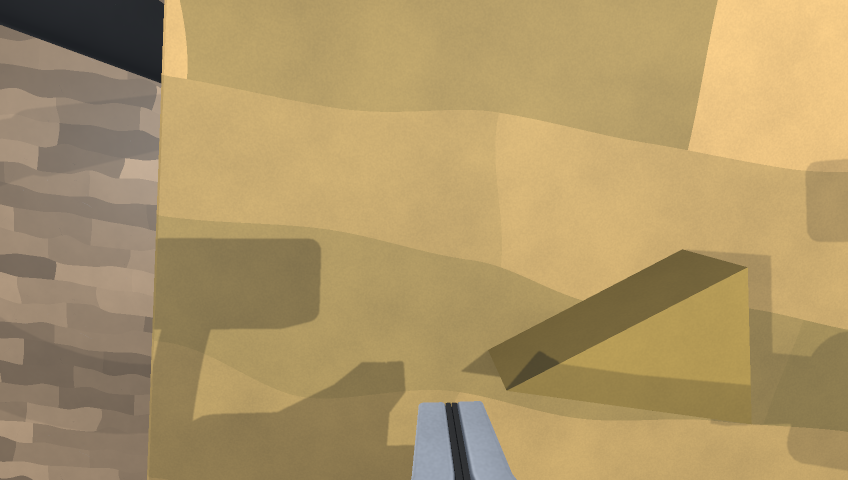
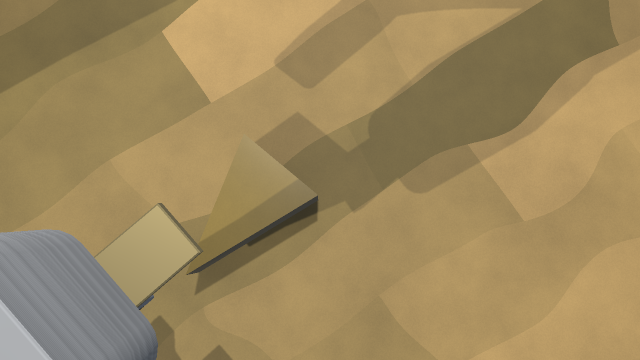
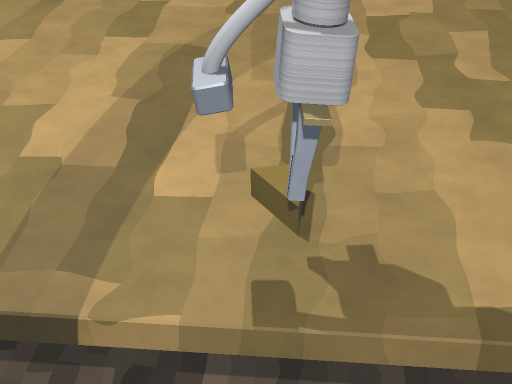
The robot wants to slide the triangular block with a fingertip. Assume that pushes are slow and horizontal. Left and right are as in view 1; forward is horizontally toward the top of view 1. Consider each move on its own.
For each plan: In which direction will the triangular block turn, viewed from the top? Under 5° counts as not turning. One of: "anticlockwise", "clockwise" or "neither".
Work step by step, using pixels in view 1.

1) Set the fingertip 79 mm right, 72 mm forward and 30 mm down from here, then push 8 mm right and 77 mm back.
Center of mass: (642, 343)
Path: (700, 143) to (697, 376)
Looking along the push, its line passes 13 mm left of the center of mass.
Pushing on the left turns it clockwise.
Answer: clockwise

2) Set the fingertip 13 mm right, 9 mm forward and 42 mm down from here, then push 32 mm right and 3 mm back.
Center of mass: (642, 343)
Path: (475, 327) to (564, 335)
Looking along the push, its line passes 1 mm right of the center of mass.
The fingertip meets that side 56° from head-on, so it slides along it, and the force ends up right of the center of mass.
That turns it counterclockwise.
Answer: anticlockwise

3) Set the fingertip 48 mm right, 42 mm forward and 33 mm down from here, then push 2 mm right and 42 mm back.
Center of mass: (642, 343)
Path: (589, 239) to (588, 360)
Looking along the push, its line passes 22 mm right of the center of mass.
Pushing on the right turns it counterclockwise.
Answer: anticlockwise

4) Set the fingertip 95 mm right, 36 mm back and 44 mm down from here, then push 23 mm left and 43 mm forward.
Center of mass: (642, 343)
Path: (681, 433) to (632, 327)
Looking along the push, its line passes 1 mm right of the center of mass.
The fingertip meets that side 38° from head-on, so it slides along it, and the force ends up right of the center of mass.
That turns it counterclockwise.
Answer: anticlockwise

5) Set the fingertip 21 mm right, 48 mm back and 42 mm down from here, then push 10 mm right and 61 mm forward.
Center of mass: (642, 343)
Path: (492, 470) to (526, 315)
Looking along the push, its line passes 42 mm left of the center of mass.
Pushing on the left turns it clockwise.
Answer: clockwise

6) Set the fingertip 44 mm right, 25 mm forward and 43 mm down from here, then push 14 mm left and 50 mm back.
Center of mass: (642, 343)
Path: (563, 280) to (518, 410)
Looking along the push, its line passes 33 mm right of the center of mass.
Pushing on the right turns it counterclockwise.
Answer: anticlockwise
